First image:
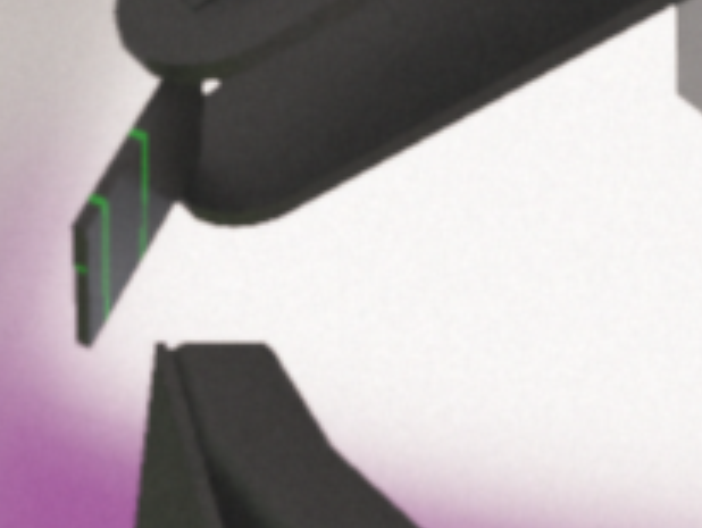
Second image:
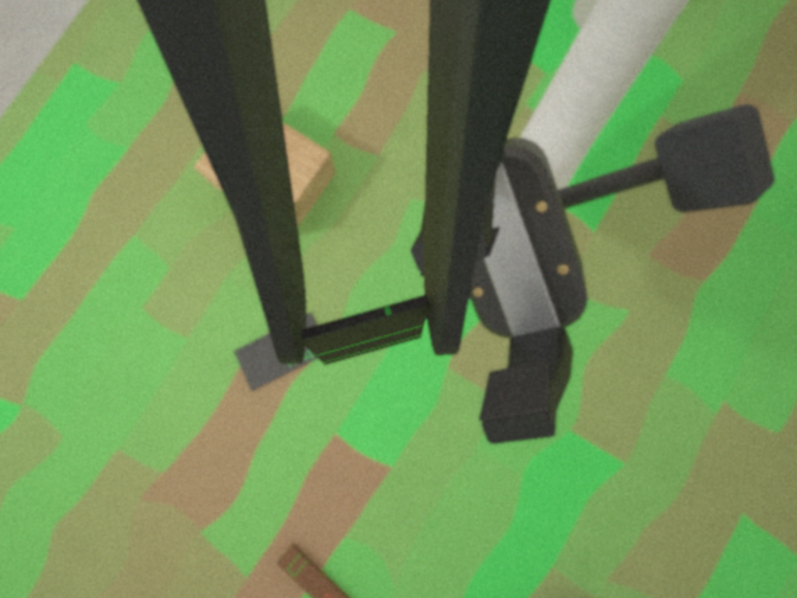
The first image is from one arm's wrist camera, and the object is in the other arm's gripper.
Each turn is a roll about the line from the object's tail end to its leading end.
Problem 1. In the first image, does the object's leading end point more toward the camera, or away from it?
Toward
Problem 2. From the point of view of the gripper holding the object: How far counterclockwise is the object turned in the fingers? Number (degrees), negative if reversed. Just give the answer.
12
